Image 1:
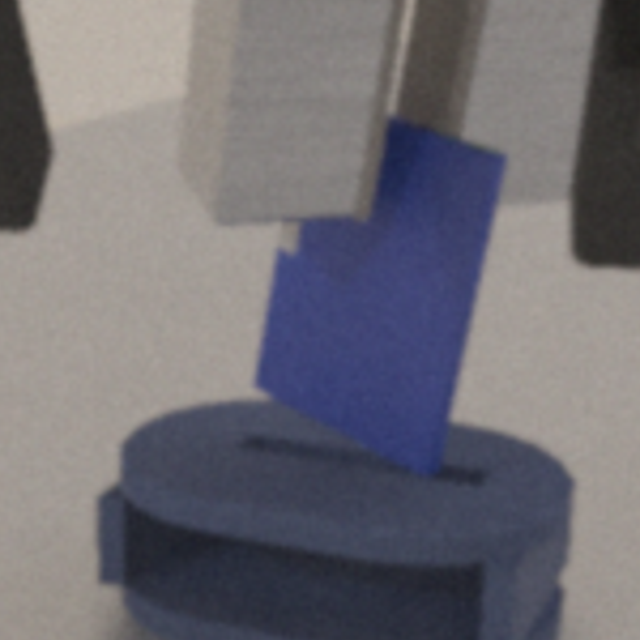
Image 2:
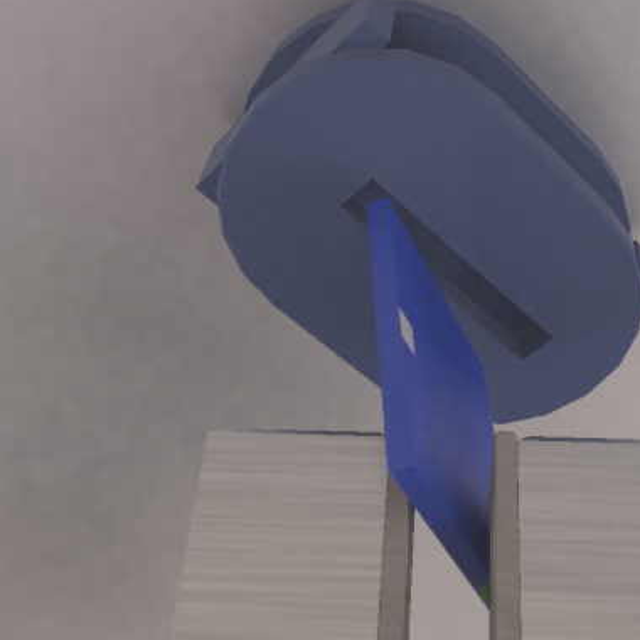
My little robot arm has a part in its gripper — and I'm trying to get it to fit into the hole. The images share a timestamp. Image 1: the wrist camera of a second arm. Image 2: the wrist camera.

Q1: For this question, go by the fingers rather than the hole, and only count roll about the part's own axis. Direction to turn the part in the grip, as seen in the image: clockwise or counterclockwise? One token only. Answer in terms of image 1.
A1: clockwise
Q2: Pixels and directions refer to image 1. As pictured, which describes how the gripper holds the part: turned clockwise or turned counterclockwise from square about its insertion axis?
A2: It's held turned counterclockwise from square.
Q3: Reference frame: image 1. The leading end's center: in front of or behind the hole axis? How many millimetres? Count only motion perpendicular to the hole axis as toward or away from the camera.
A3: 0.6 mm in front
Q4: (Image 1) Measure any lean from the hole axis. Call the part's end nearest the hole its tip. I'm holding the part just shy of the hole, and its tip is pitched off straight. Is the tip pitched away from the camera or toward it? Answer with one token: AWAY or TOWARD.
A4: AWAY
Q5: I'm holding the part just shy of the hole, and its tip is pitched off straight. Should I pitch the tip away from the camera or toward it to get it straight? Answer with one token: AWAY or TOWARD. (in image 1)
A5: TOWARD
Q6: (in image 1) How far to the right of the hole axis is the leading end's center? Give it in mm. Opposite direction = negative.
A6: -2.2
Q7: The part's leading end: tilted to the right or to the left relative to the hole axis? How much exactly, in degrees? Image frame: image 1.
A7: 9° left
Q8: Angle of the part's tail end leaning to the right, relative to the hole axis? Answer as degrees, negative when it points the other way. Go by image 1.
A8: 9
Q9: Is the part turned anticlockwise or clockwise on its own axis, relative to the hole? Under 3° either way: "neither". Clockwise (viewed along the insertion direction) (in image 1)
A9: clockwise
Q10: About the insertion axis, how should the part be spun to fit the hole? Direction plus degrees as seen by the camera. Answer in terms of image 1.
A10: CCW 22°
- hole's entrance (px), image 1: (362, 459)
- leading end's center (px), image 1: (342, 429)
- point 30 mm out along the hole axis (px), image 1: (373, 168)
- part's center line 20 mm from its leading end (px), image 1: (378, 241)
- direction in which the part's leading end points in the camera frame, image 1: [-0.19, 0.92, 0.33]
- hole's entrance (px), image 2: (451, 274)
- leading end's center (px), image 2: (428, 289)
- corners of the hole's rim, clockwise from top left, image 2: (341, 205), (372, 178), (553, 338), (522, 360)
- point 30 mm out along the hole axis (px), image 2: (444, 487)
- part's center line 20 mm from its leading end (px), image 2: (449, 440)
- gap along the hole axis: 3.4 mm
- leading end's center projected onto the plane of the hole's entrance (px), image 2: (429, 270)
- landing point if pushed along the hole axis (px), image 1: (341, 460)
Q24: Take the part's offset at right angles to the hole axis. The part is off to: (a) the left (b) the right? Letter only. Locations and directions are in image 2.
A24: a
